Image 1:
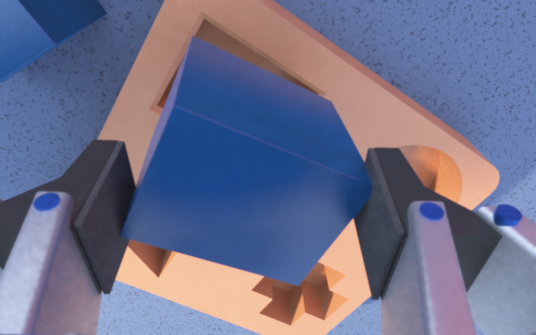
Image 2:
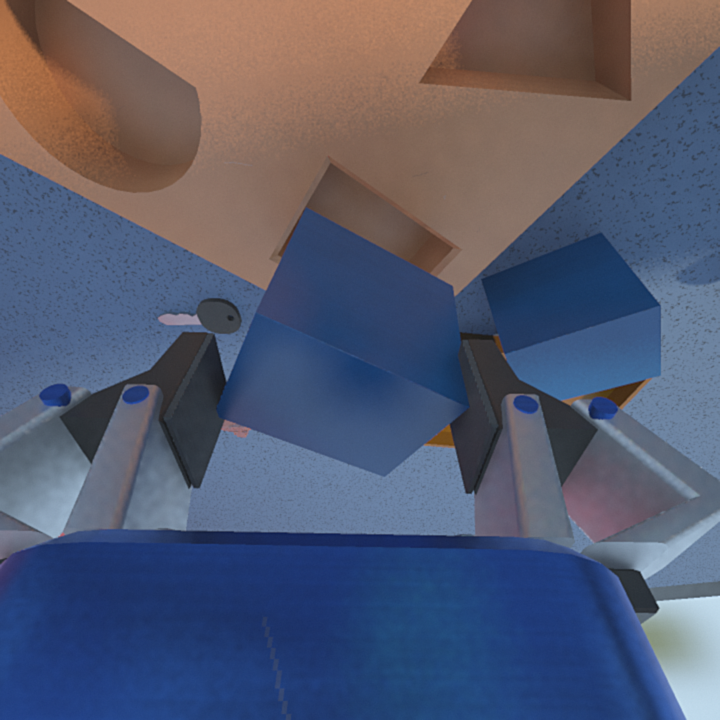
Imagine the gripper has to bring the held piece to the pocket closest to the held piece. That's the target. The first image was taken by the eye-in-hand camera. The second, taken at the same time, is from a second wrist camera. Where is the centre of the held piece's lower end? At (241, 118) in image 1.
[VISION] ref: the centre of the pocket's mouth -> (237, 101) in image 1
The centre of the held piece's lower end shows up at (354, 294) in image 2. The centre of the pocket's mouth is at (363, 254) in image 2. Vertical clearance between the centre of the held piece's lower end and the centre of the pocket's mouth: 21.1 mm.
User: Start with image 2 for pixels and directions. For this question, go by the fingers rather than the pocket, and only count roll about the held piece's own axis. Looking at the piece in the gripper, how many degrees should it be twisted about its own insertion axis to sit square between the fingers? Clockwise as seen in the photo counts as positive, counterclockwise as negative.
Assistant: -25.7°
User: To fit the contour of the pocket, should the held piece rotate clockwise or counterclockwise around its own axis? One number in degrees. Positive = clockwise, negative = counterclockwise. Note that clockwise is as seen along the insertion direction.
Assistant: 6.2
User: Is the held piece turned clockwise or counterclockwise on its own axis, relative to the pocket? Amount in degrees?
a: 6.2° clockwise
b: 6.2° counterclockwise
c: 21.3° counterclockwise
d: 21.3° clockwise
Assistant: b
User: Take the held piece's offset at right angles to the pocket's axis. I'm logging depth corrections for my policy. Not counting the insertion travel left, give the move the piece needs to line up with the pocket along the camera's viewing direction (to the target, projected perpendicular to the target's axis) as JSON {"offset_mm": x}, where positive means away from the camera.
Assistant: {"offset_mm": -2}
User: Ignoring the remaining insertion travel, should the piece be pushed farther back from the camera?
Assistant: No.
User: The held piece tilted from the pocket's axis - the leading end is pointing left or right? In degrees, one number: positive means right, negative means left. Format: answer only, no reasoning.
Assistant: 3.3
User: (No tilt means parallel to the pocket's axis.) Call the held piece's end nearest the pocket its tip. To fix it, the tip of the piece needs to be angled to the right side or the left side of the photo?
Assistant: It needs to be angled to the left side.
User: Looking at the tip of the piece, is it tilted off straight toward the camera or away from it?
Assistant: Away
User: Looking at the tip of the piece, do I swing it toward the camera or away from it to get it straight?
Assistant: Toward
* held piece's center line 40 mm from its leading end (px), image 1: (246, 189)
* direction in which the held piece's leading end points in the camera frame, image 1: [-0.09, -0.56, 0.82]
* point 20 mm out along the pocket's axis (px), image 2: (361, 286)
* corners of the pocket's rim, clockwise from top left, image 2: (329, 164), (454, 251), (388, 320), (276, 257)
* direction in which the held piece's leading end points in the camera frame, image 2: [0.10, -0.69, 0.72]
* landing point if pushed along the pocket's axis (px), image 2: (357, 259)
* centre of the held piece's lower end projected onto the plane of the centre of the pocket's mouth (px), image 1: (242, 95)
